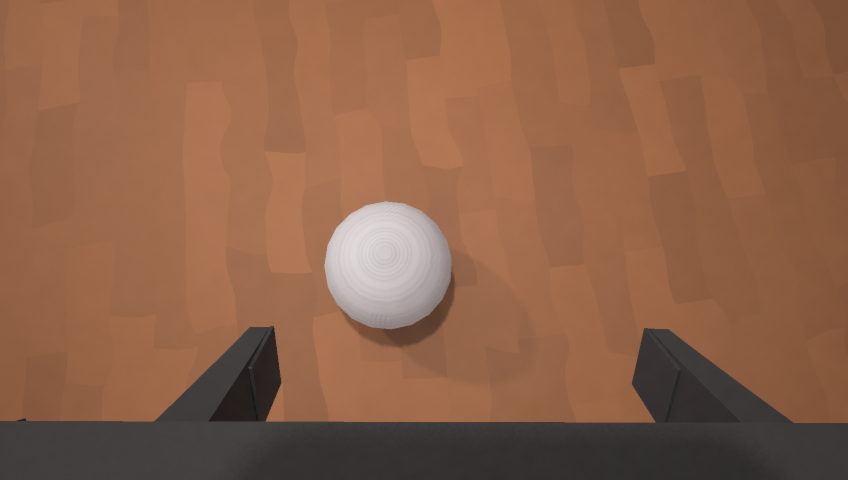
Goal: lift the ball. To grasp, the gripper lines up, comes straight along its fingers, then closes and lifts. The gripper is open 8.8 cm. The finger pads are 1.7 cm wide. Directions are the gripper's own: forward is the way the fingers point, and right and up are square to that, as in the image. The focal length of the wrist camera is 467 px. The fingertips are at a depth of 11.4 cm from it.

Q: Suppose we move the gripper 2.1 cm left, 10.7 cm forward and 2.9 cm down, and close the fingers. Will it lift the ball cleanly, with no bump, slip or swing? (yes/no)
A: yes

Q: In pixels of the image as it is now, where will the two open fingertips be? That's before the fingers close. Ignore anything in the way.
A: (302, 268) and (486, 269)

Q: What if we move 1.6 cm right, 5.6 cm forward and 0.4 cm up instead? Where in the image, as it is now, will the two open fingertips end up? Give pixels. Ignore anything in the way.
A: (365, 247) and (614, 249)

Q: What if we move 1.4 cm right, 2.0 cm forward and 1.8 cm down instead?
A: (349, 366) and (643, 367)

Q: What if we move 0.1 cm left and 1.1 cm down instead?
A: (277, 392) and (623, 393)

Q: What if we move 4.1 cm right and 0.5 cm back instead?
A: (446, 368) and (818, 370)

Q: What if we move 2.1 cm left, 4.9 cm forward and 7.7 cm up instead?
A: (222, 16) and (538, 20)

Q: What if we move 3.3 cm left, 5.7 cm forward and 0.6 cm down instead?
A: (232, 273) and (476, 274)

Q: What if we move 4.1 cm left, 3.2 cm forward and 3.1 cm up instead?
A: (150, 192) and (463, 195)
